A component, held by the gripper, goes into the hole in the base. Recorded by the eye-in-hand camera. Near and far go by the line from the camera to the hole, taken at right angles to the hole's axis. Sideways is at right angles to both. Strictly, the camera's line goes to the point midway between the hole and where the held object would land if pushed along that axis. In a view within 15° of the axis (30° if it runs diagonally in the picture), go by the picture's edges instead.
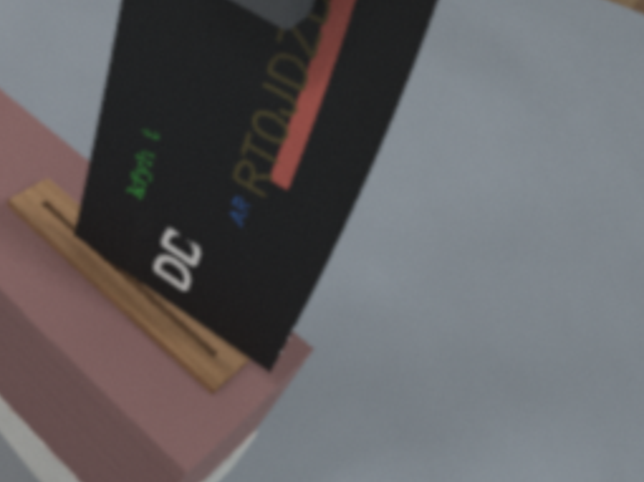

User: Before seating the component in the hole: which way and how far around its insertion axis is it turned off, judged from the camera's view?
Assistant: counterclockwise 5°

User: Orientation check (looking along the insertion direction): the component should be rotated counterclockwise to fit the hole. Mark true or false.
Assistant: False

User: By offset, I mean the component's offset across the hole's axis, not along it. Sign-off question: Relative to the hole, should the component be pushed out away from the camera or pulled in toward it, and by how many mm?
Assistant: Out away from the camera, 6 mm

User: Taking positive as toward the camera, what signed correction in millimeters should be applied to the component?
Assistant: -6 mm

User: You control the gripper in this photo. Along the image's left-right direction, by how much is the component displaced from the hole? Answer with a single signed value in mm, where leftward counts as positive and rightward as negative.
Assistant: -11 mm

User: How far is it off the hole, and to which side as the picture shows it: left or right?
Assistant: 11 mm to the right

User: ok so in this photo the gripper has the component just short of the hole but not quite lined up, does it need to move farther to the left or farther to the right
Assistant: farther to the left

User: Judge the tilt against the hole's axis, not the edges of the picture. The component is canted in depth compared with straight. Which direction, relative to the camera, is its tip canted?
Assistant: Toward the camera
